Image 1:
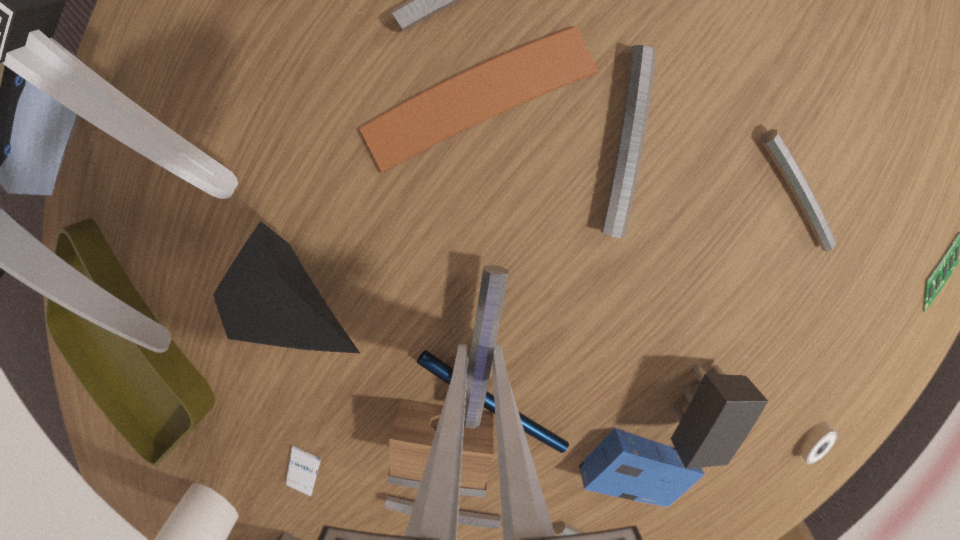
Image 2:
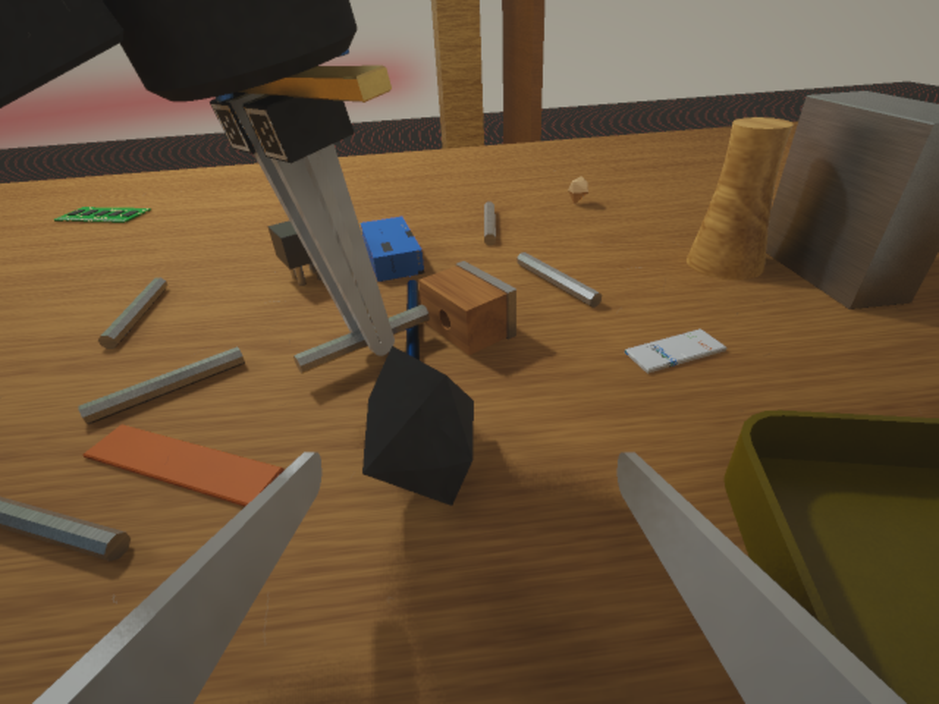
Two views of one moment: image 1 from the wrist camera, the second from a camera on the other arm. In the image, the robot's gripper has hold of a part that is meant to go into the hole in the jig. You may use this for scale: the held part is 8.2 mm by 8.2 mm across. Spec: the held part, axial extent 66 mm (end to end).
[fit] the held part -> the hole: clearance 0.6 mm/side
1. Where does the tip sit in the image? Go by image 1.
(469, 421)
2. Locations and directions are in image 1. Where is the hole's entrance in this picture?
(442, 423)
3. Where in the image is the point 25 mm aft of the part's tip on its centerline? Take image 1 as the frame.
(478, 372)
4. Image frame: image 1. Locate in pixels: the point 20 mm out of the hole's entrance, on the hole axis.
(447, 387)
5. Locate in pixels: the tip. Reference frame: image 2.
(424, 312)
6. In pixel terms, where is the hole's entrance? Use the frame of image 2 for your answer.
(444, 319)
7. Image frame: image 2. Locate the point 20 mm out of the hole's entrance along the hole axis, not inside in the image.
(409, 334)
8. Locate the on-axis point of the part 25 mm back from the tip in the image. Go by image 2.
(380, 331)
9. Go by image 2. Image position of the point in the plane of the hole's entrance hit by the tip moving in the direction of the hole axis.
(432, 310)
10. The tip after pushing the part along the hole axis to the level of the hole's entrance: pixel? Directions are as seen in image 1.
(468, 428)
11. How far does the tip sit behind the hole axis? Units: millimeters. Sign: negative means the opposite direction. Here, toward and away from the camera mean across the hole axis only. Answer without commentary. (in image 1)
-1
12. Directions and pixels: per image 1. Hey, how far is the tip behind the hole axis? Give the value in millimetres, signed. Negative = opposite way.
-1
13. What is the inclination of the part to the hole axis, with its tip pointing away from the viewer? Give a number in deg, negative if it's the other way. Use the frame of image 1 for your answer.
0.0
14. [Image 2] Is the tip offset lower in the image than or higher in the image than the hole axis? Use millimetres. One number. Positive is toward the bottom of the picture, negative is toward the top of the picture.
-7
